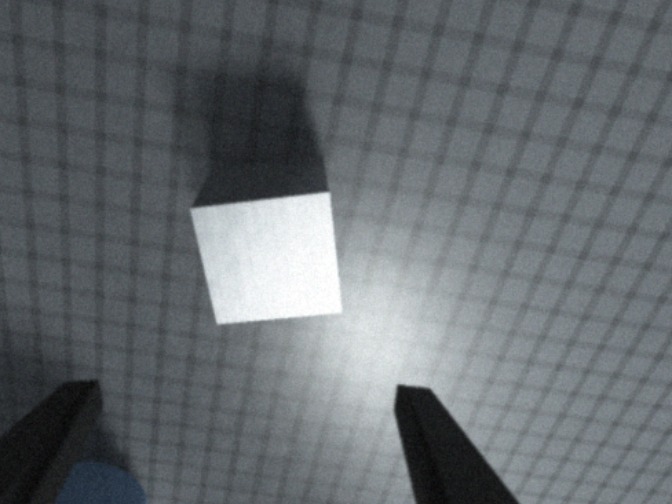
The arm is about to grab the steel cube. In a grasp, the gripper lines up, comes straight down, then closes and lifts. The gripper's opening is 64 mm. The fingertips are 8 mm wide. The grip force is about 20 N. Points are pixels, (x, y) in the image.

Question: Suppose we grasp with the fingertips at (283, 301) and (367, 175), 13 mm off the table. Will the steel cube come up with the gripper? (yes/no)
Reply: no
